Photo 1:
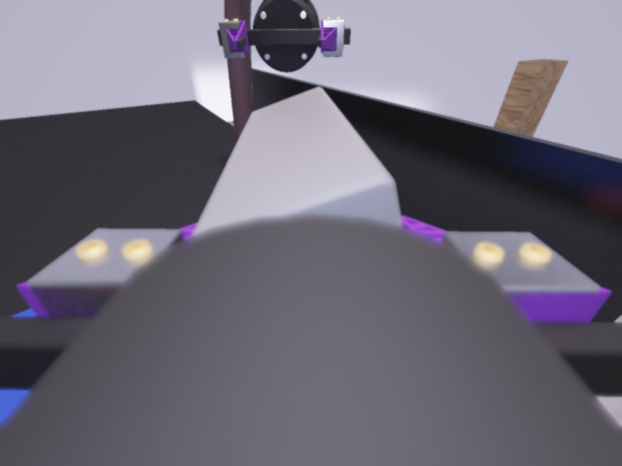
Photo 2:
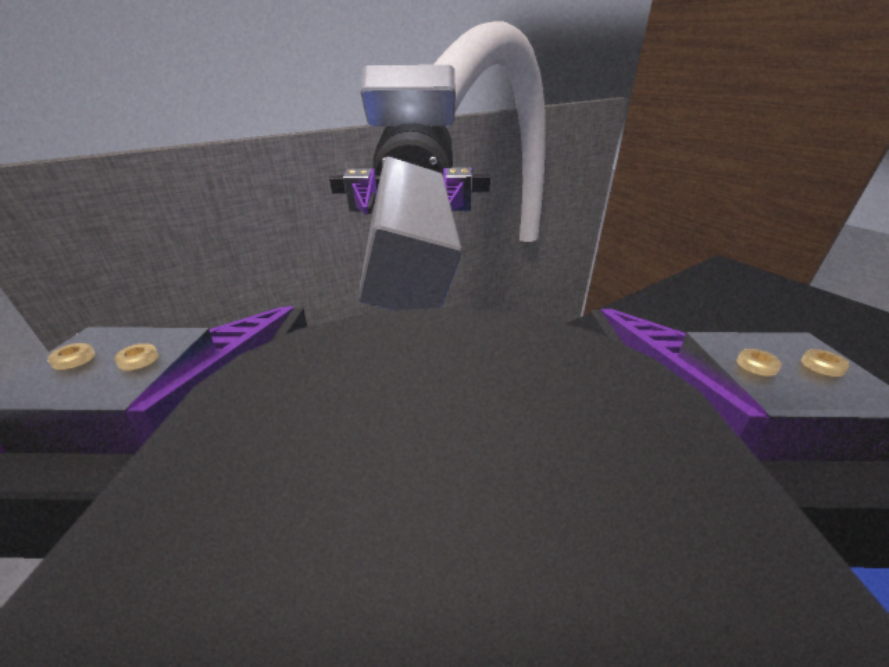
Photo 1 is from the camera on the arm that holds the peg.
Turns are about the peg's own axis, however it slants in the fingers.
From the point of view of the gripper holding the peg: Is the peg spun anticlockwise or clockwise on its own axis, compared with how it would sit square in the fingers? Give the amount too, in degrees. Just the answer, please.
anticlockwise, 19°
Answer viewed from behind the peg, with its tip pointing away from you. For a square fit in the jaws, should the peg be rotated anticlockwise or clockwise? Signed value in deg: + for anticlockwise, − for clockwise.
-19
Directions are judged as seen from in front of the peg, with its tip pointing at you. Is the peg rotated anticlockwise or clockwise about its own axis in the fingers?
clockwise
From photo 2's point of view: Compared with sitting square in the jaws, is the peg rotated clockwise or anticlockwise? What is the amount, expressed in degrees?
clockwise, 19°
